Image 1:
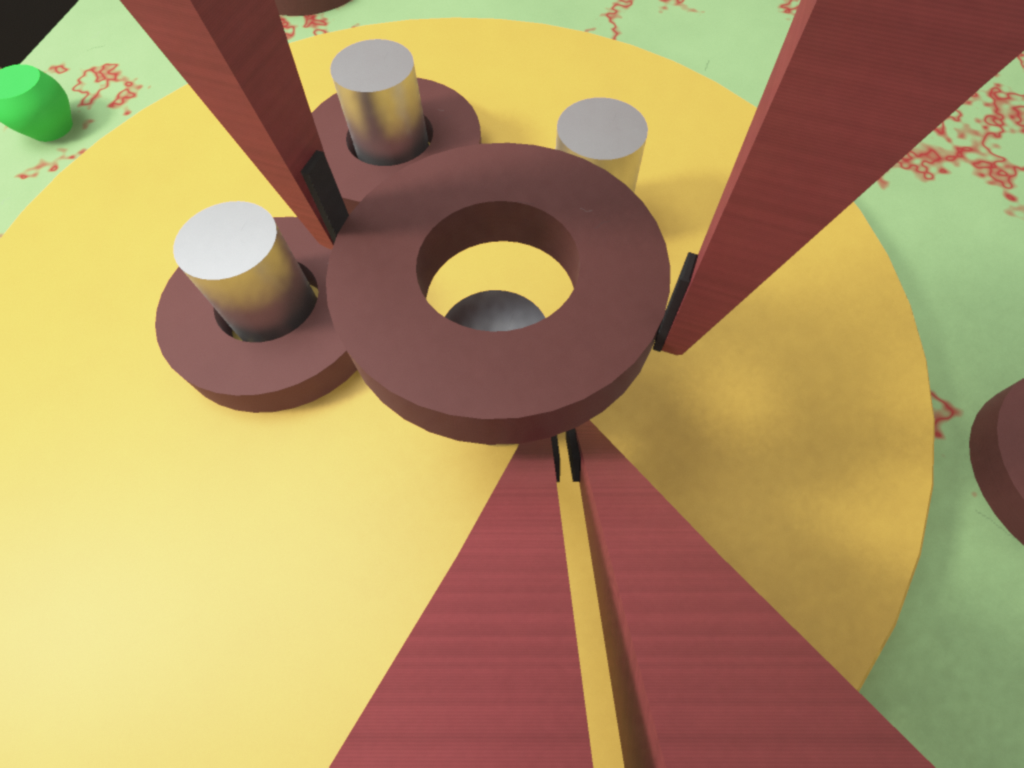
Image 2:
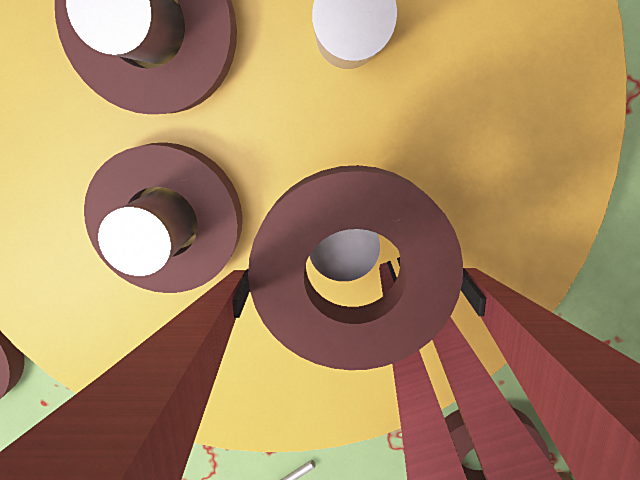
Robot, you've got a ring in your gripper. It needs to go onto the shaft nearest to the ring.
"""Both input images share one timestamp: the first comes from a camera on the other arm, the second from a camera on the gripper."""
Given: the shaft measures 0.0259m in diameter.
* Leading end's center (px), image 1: [500, 299]
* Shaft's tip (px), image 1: [494, 335]
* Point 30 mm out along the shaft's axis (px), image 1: [486, 249]
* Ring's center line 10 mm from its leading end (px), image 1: [498, 268]
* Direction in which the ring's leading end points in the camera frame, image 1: [0.02, 0.46, 0.89]
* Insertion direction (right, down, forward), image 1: [0.02, 0.46, 0.89]
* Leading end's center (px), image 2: [352, 263]
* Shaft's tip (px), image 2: [344, 248]
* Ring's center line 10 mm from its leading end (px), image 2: [354, 275]
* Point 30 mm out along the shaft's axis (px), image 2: [347, 281]
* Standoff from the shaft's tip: 0.0155 m
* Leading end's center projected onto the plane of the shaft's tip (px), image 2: [350, 248]
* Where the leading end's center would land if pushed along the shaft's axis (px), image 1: [503, 338]
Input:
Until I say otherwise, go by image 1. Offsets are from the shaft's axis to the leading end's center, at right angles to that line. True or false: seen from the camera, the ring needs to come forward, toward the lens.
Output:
False
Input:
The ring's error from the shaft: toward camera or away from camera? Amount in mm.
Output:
Toward camera, 1.0 mm.
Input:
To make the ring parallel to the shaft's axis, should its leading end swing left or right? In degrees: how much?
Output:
0°
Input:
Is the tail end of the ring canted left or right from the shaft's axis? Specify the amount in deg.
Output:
0°
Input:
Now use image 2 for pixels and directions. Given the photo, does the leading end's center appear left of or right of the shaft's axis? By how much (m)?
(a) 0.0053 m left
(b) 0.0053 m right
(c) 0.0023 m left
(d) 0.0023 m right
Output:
d
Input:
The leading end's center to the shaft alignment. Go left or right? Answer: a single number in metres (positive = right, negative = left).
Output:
-0.0023
